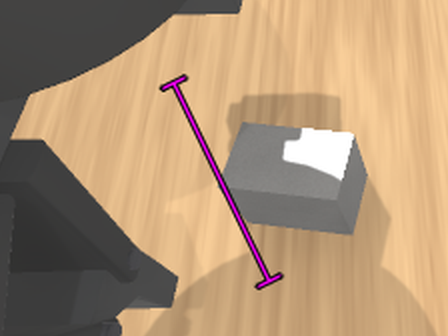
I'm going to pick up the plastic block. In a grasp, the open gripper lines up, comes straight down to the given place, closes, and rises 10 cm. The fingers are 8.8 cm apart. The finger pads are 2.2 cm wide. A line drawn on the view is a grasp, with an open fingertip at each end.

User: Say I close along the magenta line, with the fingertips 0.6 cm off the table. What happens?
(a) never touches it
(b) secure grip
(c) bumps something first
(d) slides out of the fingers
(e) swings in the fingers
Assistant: d
